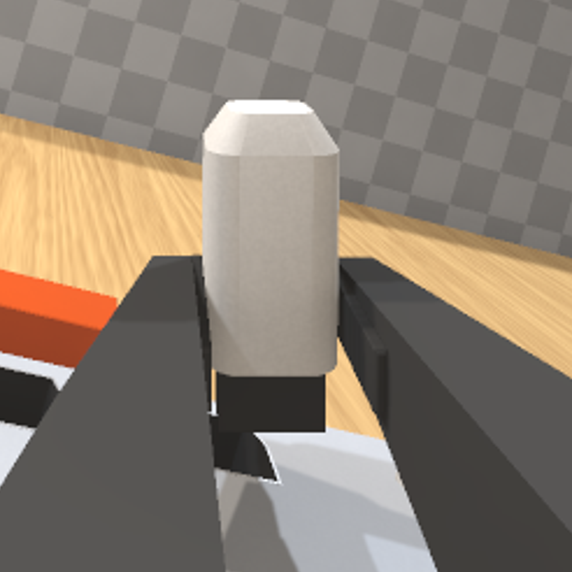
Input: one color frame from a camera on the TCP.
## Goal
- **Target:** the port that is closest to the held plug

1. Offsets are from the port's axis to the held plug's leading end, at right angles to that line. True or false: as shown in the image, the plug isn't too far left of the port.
True
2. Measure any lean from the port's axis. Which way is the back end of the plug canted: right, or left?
It's canted left.
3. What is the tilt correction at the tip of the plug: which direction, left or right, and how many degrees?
Left, 15°
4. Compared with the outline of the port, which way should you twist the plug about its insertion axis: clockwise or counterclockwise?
Twist it counterclockwise.
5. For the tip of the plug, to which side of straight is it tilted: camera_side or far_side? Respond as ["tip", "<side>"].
["tip", "far_side"]
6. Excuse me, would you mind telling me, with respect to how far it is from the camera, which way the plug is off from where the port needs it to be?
Too near the camera
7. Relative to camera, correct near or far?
Far
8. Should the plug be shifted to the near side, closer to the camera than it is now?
No
